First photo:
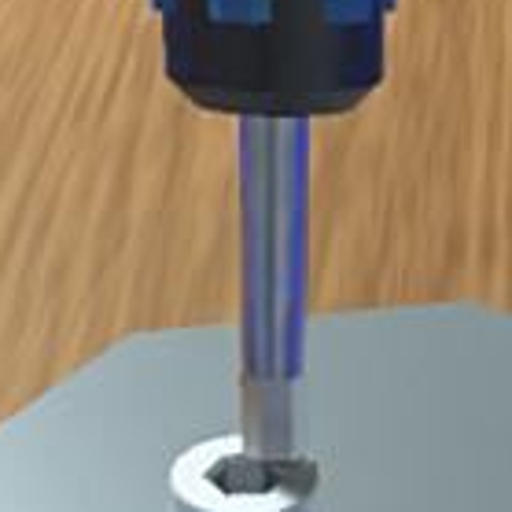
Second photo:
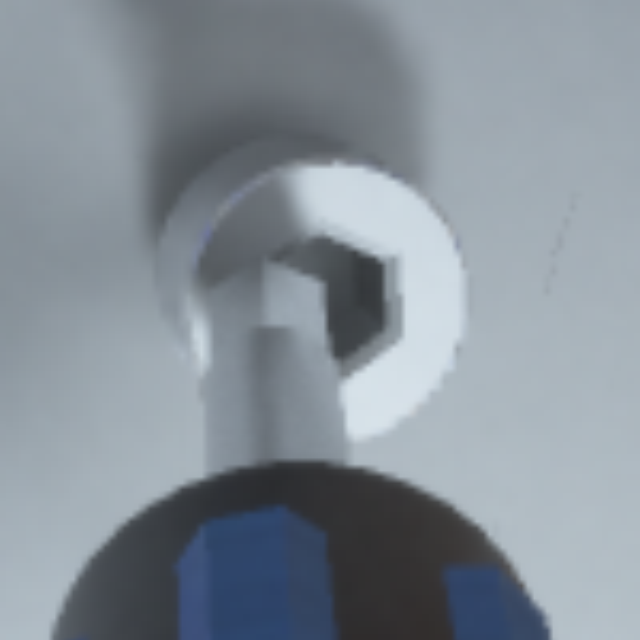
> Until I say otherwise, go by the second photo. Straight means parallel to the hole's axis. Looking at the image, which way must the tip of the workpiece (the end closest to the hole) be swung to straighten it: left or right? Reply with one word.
left
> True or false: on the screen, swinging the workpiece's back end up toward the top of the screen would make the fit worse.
False
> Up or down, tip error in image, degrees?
Up 14°
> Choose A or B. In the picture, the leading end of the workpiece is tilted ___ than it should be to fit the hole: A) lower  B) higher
B
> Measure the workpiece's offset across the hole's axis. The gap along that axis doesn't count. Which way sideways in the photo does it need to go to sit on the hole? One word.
right
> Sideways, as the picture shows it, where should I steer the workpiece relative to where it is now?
Further right
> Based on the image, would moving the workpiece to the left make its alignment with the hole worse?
Yes
